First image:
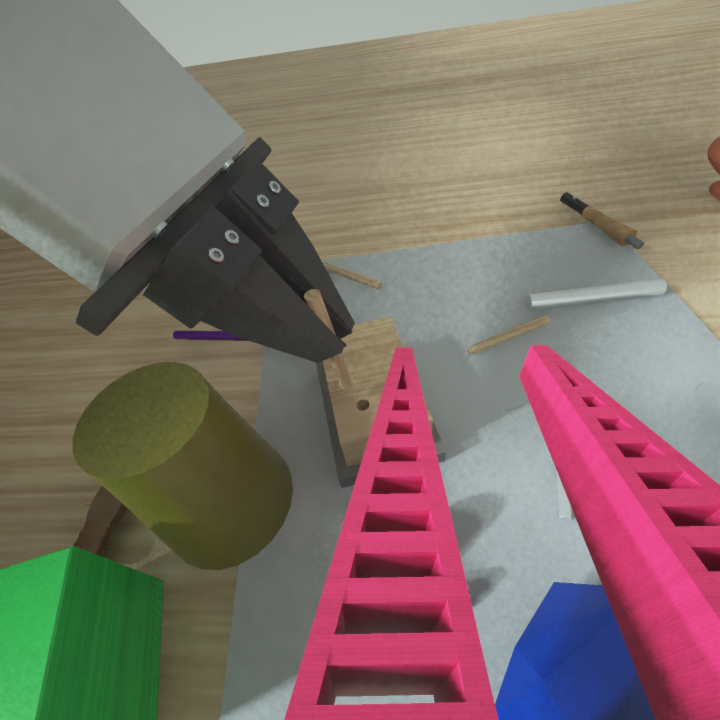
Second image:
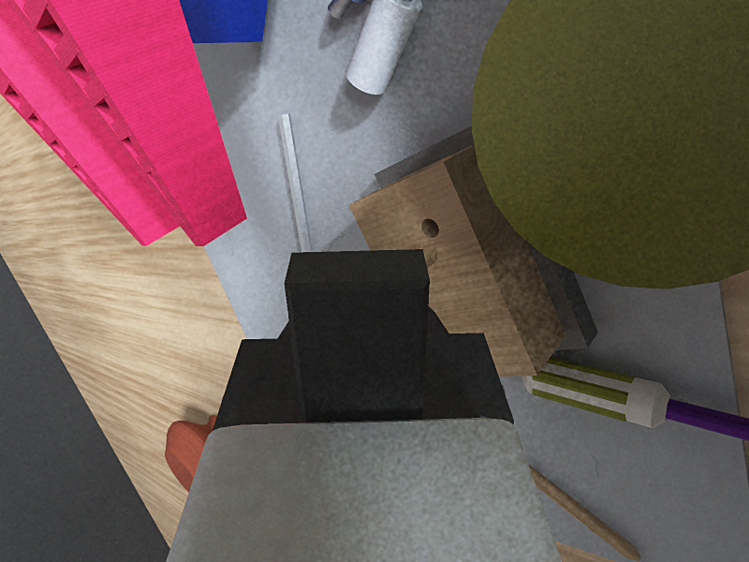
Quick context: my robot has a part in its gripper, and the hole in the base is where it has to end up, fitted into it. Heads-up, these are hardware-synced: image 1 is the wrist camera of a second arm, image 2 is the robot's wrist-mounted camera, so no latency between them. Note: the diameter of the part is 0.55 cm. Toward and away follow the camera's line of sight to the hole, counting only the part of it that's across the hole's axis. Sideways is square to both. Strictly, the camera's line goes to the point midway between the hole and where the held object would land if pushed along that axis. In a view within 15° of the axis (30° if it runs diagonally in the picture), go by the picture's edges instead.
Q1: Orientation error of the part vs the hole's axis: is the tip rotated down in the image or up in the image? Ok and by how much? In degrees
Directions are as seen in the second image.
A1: 3° up
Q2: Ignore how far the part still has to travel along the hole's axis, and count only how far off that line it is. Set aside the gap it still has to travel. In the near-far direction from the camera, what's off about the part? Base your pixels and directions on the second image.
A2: It's too near the camera.
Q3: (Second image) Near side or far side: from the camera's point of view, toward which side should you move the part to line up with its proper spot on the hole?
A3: Far side
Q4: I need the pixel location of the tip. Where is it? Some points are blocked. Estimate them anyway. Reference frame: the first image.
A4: (348, 389)
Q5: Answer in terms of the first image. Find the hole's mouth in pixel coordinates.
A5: (362, 404)
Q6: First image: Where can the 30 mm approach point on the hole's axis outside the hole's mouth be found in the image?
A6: (354, 361)
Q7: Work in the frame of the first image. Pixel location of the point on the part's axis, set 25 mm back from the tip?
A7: (333, 351)
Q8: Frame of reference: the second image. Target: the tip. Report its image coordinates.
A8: (433, 249)
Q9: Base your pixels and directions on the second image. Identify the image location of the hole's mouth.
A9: (430, 228)
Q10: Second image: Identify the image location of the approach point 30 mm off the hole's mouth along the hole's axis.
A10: (364, 273)
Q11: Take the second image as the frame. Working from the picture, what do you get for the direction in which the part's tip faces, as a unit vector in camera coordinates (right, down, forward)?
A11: [0.54, -0.44, 0.71]
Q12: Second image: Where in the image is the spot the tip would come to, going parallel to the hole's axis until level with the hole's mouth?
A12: (448, 238)
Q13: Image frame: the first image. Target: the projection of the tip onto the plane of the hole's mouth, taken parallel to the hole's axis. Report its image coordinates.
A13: (350, 399)
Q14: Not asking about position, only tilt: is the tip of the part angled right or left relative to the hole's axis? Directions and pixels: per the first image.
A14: right
